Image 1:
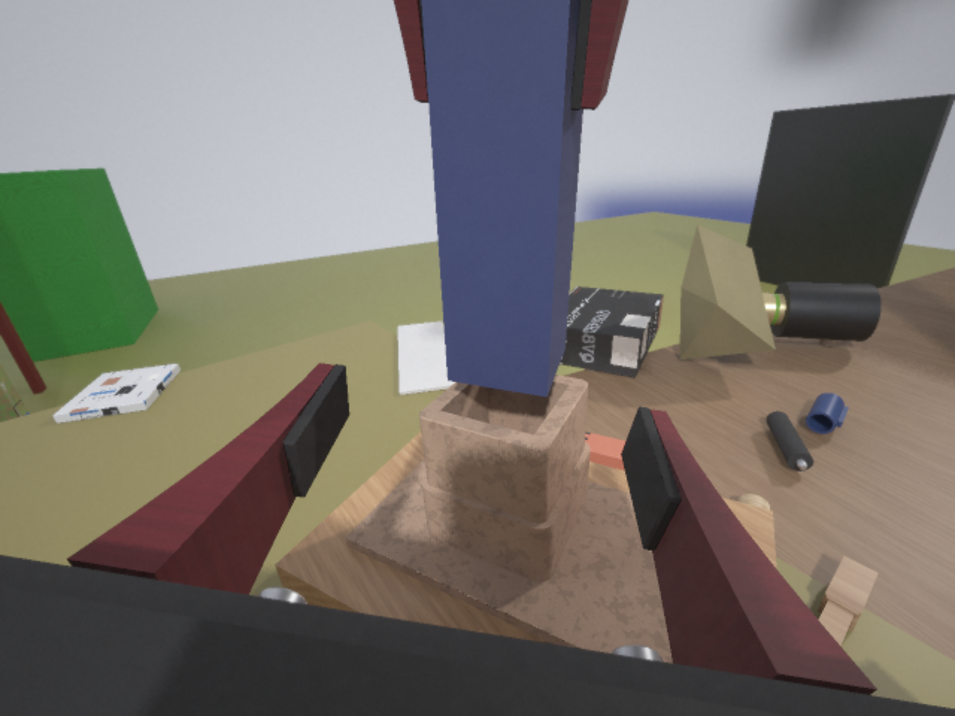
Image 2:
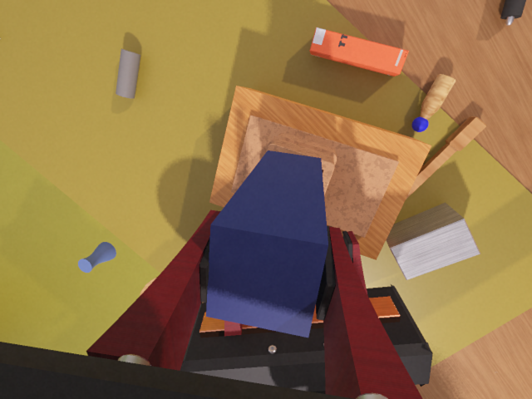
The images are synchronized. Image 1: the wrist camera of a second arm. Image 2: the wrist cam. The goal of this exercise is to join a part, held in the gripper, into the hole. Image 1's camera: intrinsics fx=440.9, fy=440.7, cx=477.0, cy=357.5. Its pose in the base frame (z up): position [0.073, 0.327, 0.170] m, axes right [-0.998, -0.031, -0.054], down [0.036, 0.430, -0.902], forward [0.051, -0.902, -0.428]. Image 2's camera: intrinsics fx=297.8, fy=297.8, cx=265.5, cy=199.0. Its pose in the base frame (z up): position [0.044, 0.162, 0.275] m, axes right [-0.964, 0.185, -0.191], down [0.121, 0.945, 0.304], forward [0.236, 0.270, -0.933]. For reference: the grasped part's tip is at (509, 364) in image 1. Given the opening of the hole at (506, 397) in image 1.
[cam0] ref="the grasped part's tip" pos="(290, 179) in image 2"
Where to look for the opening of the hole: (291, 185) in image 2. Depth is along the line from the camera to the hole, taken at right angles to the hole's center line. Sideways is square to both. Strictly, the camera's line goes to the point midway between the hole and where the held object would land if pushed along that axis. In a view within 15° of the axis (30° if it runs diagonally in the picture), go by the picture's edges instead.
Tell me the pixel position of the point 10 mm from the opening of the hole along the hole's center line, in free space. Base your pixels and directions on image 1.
(506, 369)
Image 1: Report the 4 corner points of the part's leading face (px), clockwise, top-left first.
(480, 338), (565, 349), (547, 396), (447, 380)
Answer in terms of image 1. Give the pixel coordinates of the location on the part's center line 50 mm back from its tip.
(511, 199)
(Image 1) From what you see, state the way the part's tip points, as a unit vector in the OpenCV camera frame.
[0.03, 0.88, 0.47]
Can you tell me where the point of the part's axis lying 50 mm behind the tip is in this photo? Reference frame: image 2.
(281, 213)
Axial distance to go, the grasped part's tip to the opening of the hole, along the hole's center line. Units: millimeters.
8.7 mm
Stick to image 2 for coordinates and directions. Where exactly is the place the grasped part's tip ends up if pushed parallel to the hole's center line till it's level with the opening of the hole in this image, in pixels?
(292, 176)
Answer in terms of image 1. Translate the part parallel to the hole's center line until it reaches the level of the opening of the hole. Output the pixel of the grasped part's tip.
(510, 388)
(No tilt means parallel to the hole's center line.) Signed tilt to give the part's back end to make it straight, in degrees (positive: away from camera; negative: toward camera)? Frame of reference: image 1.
+2.7°
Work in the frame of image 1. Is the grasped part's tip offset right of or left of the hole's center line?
right
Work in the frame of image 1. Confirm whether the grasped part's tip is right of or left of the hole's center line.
right
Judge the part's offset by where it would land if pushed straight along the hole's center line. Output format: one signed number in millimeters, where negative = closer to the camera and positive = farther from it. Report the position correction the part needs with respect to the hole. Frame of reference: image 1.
-5.7
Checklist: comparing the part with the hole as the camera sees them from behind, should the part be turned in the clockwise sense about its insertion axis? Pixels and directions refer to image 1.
Yes
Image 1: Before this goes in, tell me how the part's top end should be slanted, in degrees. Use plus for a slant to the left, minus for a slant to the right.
+1.7°
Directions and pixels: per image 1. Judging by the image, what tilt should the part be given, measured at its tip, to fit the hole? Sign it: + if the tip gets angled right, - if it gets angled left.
1.7°
